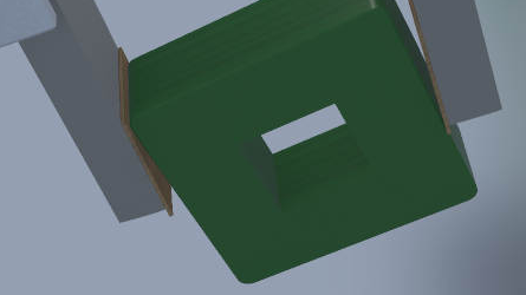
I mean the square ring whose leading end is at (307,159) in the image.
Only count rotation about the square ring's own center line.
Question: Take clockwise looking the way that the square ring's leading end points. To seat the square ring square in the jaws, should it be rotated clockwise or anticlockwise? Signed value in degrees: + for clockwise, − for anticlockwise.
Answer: -7
